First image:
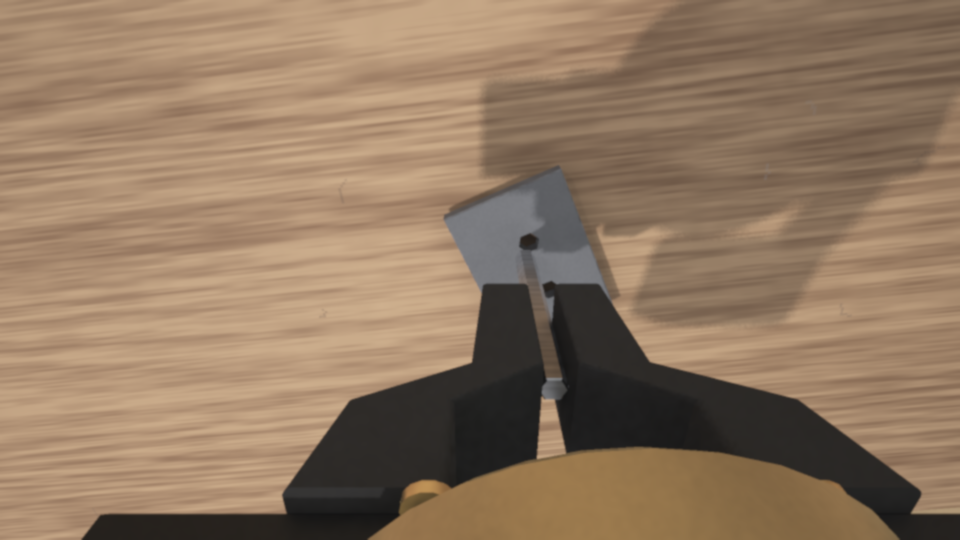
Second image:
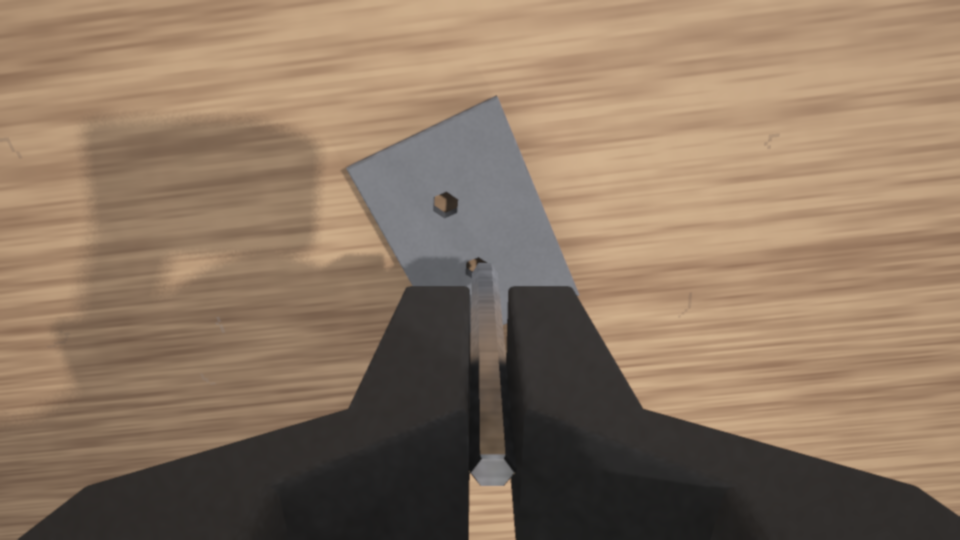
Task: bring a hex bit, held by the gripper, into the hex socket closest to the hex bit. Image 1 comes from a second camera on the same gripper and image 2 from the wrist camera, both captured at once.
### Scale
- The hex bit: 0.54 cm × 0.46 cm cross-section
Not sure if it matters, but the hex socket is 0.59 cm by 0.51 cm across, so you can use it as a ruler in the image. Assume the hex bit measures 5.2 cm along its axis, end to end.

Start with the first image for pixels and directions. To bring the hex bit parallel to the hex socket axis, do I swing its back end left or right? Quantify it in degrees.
0 degrees
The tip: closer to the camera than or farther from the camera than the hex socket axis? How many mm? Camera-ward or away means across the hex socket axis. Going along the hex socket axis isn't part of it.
1.3 mm farther
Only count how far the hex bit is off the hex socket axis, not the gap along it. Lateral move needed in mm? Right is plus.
1.9 mm
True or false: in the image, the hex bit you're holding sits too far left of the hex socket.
True
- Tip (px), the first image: [524, 257]
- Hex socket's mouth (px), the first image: [529, 242]
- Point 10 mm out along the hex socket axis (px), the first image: [532, 258]
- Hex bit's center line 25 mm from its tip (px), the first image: [535, 306]
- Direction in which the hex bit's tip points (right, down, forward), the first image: [0.00, -0.44, 0.90]
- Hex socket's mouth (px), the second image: [477, 269]
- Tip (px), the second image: [484, 272]
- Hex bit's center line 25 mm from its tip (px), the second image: [487, 337]
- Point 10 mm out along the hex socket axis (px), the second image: [477, 289]
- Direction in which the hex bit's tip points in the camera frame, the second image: [0.00, -0.40, 0.92]
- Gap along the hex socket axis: 5.6 mm
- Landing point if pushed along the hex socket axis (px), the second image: [484, 261]
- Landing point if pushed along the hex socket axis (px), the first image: [523, 248]
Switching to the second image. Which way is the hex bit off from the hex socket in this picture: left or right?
right
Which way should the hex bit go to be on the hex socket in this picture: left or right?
left
